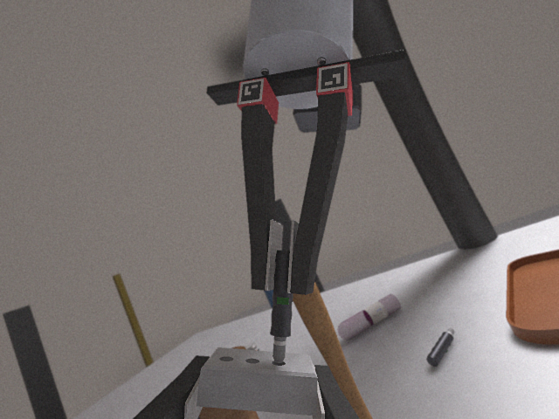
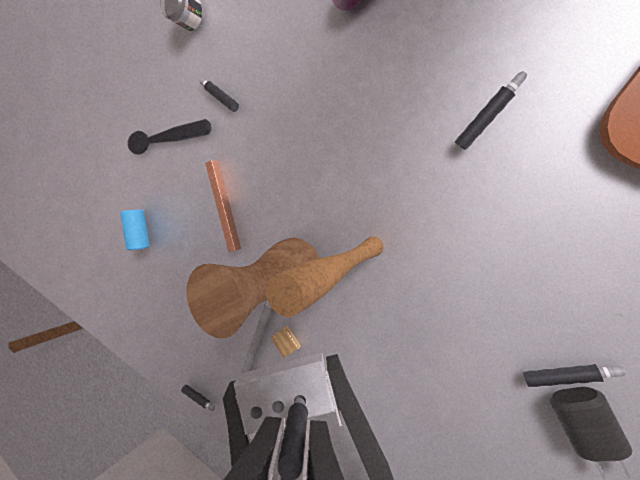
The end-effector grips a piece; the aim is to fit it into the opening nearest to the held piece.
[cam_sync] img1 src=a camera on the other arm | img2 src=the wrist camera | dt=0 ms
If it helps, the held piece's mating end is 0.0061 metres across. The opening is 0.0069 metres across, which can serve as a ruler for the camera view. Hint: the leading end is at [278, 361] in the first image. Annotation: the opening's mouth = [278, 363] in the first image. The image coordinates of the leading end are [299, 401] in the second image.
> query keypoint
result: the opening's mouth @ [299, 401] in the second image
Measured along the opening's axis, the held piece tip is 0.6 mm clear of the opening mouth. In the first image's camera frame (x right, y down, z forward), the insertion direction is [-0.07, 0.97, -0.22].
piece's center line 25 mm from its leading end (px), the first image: [282, 307]
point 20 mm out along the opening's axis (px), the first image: [281, 319]
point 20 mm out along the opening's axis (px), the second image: [297, 420]
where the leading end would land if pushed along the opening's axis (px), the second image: [299, 401]
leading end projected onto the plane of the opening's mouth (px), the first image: [278, 363]
